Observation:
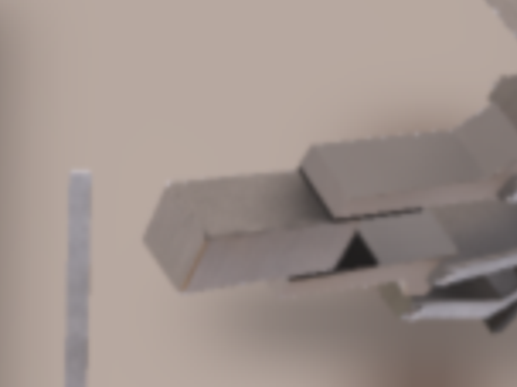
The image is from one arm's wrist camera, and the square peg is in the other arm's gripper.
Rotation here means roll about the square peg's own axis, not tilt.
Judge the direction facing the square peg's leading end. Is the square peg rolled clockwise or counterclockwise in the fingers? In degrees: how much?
Counterclockwise, 6°
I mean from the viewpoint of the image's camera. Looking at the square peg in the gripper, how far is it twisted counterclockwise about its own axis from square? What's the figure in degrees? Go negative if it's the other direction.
6
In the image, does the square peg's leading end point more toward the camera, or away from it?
Toward
